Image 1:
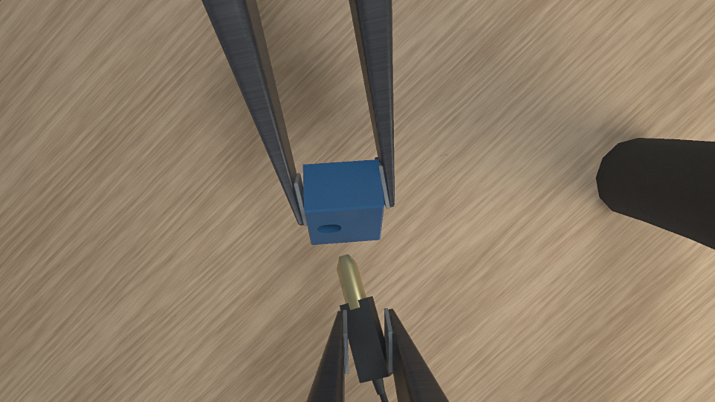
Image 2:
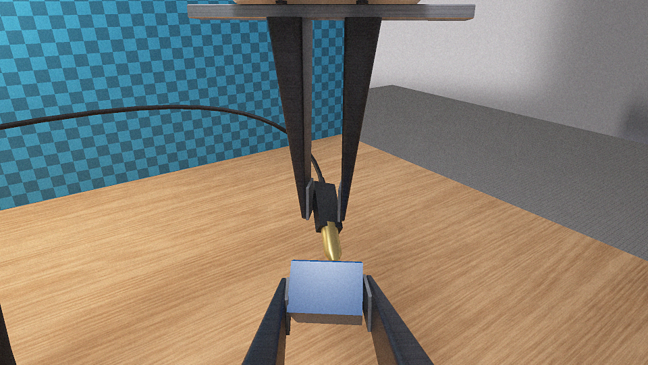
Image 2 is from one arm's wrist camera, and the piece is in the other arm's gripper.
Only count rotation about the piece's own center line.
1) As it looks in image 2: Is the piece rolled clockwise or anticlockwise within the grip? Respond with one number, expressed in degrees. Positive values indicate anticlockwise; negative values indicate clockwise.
-24
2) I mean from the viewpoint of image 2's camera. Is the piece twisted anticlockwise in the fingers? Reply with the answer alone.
No
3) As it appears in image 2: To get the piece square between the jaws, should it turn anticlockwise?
Yes
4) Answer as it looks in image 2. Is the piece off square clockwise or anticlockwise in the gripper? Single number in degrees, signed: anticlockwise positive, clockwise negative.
-24
